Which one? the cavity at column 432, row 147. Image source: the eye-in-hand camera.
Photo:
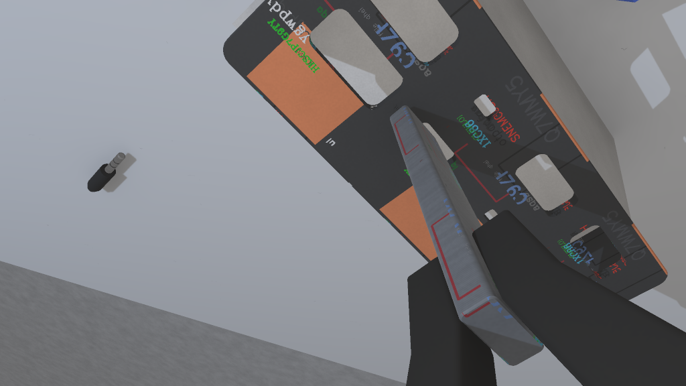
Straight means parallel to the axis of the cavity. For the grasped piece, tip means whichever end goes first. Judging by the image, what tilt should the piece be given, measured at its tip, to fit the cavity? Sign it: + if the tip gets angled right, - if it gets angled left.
4°
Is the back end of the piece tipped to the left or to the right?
right
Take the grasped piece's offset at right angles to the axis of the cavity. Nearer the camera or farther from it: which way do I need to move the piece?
Farther from it.
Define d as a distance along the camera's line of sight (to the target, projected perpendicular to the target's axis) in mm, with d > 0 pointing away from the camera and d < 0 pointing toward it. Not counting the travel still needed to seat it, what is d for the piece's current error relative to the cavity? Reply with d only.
-9
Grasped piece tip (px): [412, 129]
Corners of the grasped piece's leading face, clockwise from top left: [388, 117], [405, 103], [437, 139], [419, 153]
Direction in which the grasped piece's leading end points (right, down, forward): [-0.04, -0.50, 0.86]
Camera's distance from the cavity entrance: 16.3 cm
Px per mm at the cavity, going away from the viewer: 2.7
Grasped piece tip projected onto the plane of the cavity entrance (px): [412, 127]
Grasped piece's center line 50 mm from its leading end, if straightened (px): [435, 212]
